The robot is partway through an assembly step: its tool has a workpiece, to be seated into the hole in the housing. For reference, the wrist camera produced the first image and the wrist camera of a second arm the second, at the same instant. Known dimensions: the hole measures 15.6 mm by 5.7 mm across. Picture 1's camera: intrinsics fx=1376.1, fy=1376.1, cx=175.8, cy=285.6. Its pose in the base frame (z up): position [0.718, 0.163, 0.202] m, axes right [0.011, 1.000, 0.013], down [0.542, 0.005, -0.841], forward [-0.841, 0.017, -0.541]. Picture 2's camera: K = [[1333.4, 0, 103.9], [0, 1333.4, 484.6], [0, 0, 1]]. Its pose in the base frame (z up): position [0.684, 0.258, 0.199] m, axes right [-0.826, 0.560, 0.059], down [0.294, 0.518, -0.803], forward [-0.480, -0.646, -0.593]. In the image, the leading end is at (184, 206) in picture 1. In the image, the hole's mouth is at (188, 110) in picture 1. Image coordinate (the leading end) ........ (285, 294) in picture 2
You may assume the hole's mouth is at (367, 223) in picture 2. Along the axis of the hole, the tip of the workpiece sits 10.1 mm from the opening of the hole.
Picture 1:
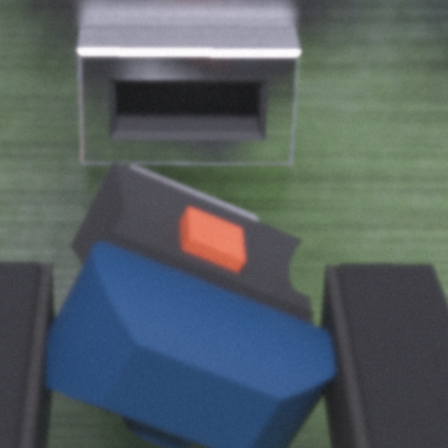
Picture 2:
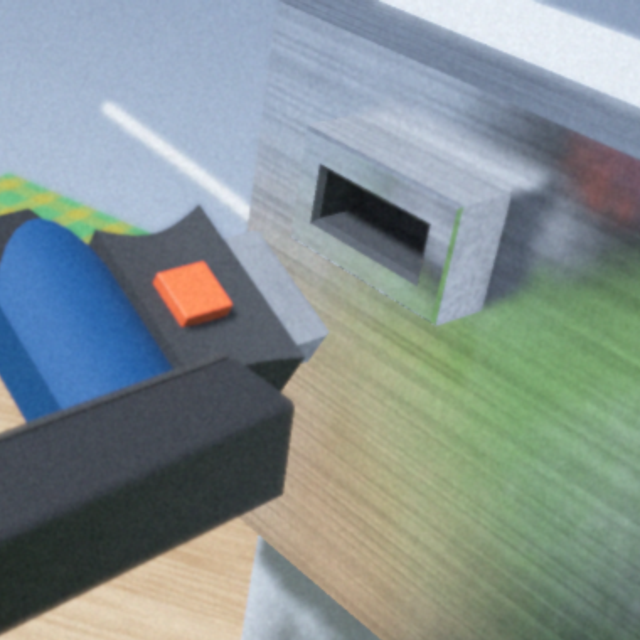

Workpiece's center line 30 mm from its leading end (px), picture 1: (190, 380)
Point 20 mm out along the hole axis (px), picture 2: (221, 263)
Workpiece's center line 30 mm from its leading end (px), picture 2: (47, 365)
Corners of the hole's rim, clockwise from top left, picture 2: (323, 171), (424, 227), (413, 277), (315, 219)
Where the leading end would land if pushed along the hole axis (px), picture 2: (354, 273)
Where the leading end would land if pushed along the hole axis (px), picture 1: (183, 161)

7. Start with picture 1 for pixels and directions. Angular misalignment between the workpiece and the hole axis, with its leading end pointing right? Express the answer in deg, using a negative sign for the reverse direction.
0.0

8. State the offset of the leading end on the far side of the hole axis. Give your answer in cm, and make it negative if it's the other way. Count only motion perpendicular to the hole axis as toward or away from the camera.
0.62

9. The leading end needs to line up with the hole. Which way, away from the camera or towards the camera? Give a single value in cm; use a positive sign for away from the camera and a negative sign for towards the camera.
-0.62

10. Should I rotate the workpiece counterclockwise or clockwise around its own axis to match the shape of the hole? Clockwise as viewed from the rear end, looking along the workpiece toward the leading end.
Counterclockwise

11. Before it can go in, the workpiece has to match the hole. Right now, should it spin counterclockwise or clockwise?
counterclockwise

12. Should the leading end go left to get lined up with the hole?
No

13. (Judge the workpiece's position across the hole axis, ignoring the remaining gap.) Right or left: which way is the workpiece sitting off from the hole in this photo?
left

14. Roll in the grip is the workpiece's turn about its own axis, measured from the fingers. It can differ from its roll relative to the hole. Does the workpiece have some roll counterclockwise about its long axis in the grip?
No

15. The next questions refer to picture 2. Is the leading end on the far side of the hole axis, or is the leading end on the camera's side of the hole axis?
Far side
